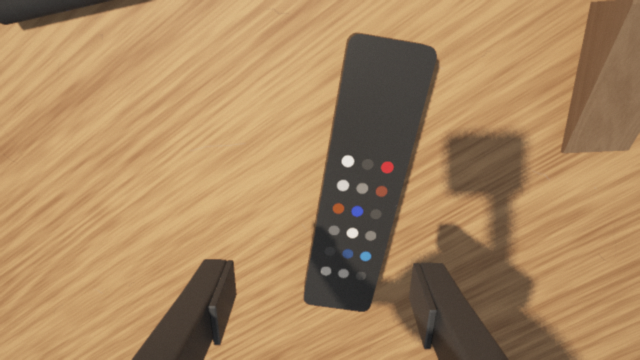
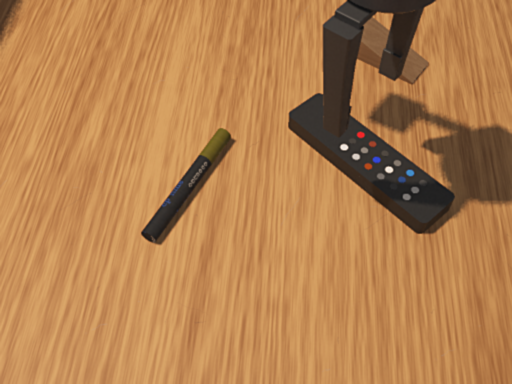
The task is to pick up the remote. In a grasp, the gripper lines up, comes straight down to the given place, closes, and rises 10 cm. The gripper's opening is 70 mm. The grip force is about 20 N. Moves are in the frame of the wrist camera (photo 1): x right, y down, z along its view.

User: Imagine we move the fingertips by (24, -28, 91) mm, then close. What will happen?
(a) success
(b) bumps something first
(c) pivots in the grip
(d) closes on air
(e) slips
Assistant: a

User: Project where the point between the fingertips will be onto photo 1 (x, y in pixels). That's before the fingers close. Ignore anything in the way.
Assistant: (359, 197)

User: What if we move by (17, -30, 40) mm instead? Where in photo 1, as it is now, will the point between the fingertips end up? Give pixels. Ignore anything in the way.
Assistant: (355, 199)

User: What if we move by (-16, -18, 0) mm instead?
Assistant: (281, 233)

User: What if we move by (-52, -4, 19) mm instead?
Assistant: (206, 259)

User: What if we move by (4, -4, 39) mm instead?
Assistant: (329, 250)
